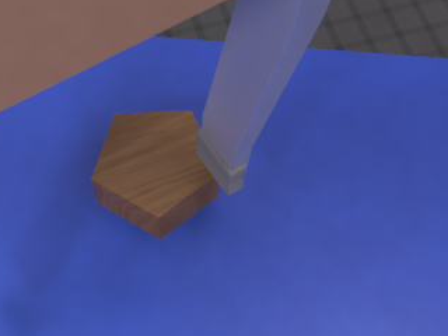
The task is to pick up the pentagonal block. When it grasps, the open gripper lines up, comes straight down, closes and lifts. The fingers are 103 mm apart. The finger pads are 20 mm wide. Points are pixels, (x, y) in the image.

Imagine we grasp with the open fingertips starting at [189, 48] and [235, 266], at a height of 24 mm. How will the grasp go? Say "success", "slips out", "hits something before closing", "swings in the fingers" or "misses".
misses
